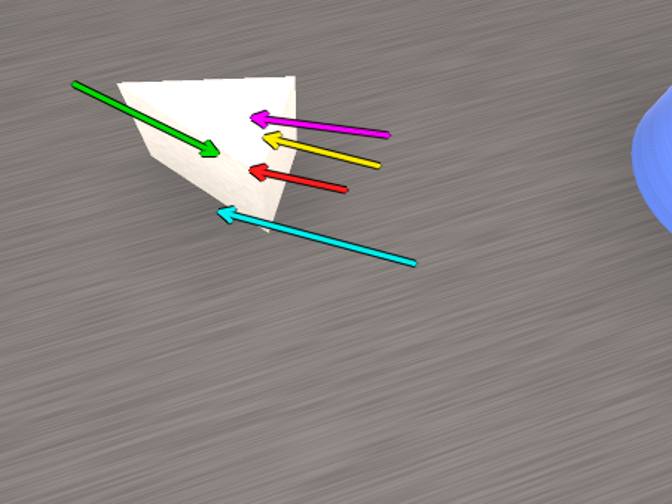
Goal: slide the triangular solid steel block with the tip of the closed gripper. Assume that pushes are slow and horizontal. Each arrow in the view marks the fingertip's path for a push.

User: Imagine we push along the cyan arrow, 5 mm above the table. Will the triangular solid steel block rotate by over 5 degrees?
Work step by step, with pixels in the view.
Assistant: The push goes from (414, 263) to (220, 211).
In the view, it goes mostly left.
The center of mass is at (231, 147). Projected to the push's height, it's at (237, 171).
The push's line passes below the center of mass.
Pushing left, below the center of mass, turns it clockwise.
Answer: Yes.
